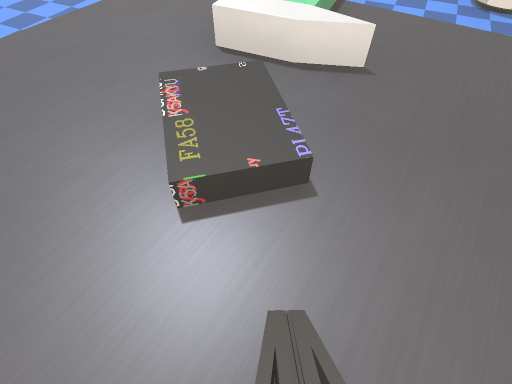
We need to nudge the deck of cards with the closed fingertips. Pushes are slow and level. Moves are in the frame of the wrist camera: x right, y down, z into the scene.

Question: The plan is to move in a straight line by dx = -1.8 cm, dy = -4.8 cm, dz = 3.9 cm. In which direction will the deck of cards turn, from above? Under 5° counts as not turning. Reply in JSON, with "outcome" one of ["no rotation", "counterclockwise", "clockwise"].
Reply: {"outcome": "no rotation"}
